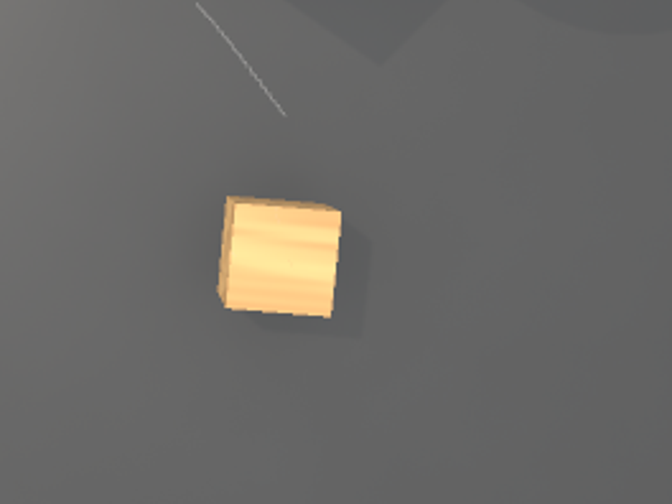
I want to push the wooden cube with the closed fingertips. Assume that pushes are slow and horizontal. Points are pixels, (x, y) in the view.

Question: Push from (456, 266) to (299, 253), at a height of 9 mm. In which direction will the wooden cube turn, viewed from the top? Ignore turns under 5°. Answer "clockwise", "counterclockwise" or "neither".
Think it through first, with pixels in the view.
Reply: In the view, it goes mostly left.
The center of mass is at (276, 253).
The push's line passes through the center of mass.
Pushing left, through the center of mass, slides it with almost no turn.
Answer: neither
